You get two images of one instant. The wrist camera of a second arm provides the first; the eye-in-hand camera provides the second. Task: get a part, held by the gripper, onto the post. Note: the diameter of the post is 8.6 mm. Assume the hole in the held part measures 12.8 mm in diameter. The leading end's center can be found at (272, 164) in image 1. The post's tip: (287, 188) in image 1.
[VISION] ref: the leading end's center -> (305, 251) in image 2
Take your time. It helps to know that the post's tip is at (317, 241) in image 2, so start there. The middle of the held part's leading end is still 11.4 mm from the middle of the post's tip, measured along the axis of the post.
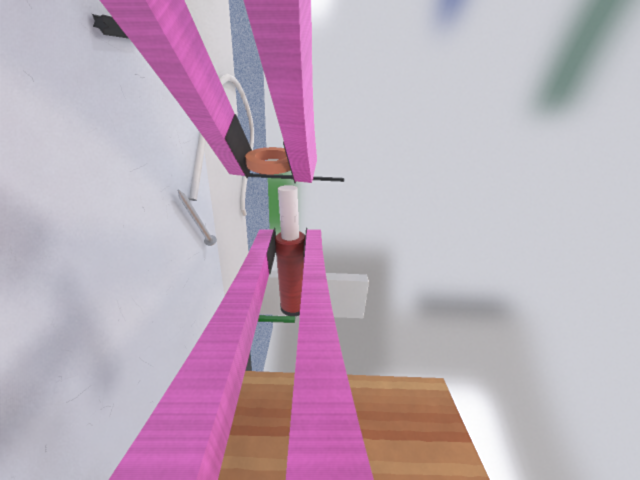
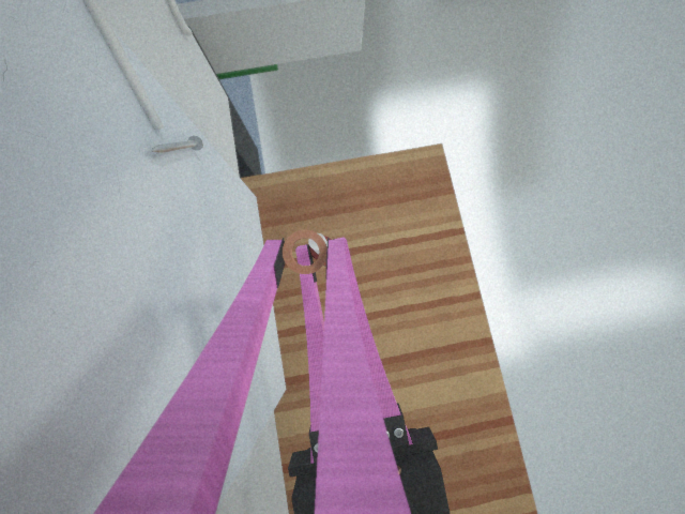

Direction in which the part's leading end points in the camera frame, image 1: [-0.03, 0.80, 0.60]
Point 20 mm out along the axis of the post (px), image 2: (311, 234)
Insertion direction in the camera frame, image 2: [0.03, 0.10, 0.99]
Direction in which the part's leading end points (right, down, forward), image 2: [-0.02, -0.04, 1.00]
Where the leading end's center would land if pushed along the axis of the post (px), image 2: (309, 254)
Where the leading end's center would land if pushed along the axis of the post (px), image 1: (274, 192)
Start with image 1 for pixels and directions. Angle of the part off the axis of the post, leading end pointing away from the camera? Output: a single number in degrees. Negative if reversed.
9
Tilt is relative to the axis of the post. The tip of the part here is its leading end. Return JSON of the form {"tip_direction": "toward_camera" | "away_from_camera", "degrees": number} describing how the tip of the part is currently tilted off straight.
{"tip_direction": "away_from_camera", "degrees": 9}
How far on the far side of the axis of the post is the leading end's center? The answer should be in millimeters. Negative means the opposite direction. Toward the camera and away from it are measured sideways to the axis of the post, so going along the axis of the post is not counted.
-5.0
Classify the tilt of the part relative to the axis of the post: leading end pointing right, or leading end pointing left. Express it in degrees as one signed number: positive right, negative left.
0
